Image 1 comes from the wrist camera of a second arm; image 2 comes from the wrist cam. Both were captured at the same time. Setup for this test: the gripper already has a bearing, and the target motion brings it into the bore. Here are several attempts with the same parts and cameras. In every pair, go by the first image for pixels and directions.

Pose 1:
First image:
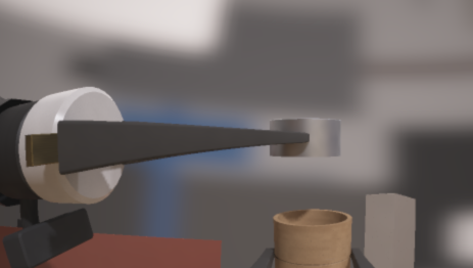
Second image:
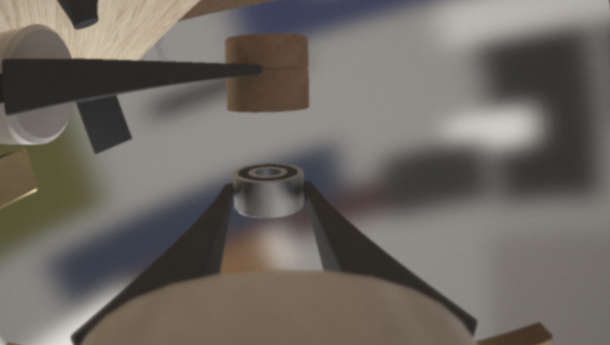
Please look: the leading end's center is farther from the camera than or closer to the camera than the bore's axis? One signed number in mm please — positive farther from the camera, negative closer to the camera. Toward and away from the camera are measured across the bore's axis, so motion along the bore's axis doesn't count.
-0.6
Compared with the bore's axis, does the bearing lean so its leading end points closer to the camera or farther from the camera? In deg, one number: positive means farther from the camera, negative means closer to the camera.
0
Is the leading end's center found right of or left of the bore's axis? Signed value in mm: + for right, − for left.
-3.3
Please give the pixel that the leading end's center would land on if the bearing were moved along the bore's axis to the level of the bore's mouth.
[305, 217]

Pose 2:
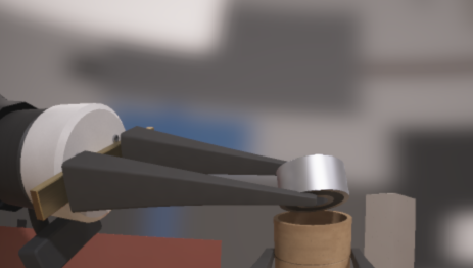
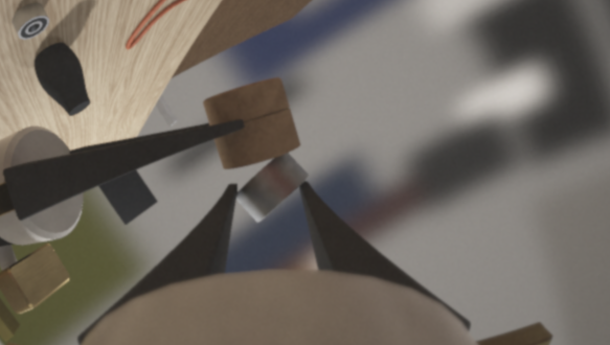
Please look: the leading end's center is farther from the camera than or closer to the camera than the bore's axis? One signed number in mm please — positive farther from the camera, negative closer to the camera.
-3.5
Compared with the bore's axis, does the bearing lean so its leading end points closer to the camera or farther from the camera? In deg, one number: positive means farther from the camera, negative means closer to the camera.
-28
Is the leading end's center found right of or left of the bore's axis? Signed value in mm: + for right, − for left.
0.9
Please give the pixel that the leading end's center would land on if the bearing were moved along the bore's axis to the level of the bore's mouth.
[314, 218]

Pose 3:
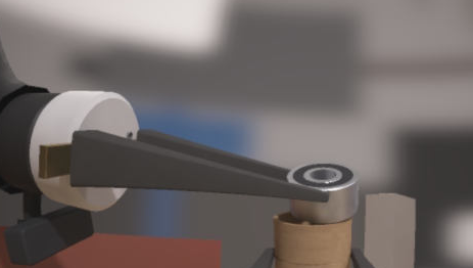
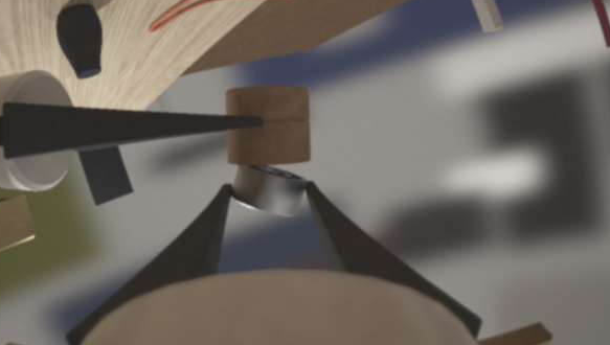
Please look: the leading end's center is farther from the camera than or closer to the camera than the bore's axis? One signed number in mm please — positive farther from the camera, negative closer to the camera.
1.2
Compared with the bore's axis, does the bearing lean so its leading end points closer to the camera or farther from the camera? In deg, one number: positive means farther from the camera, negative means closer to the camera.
18
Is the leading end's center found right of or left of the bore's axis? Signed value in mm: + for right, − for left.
5.1
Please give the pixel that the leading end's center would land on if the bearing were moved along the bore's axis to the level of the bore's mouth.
[323, 216]

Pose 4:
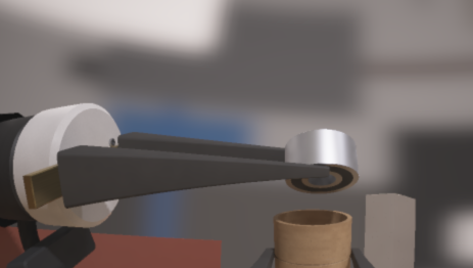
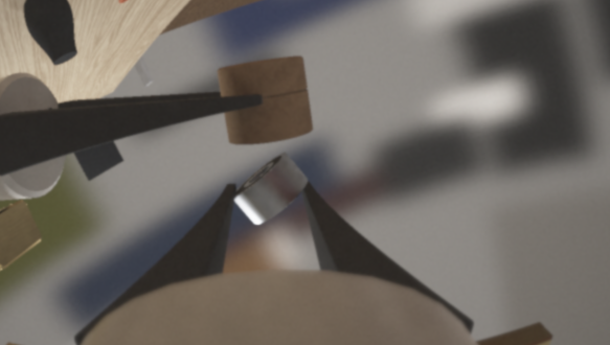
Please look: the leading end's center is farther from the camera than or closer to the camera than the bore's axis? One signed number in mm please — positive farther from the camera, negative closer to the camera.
-8.7
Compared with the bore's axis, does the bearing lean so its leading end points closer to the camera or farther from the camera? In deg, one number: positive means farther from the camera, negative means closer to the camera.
-31
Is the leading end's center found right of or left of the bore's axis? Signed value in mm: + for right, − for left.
4.3
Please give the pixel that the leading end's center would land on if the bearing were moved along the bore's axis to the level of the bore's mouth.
[321, 221]
